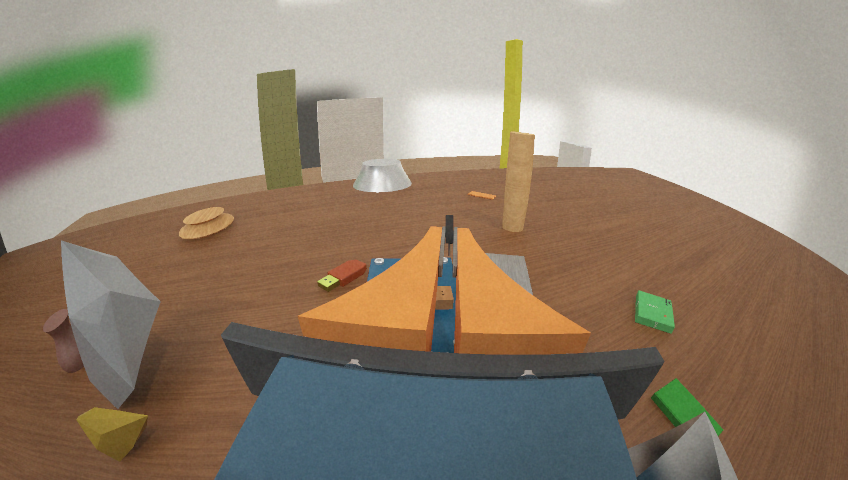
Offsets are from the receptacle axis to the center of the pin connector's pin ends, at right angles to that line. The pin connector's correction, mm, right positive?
-2.1 mm
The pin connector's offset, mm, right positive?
2.1 mm
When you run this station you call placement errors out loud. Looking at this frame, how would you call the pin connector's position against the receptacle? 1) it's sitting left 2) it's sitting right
2
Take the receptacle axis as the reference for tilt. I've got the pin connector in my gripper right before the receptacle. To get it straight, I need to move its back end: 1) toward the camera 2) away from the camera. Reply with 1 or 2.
1
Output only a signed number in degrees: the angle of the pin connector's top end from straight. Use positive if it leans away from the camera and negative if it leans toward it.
22
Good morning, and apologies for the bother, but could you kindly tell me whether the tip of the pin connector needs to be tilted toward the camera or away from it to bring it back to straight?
Away
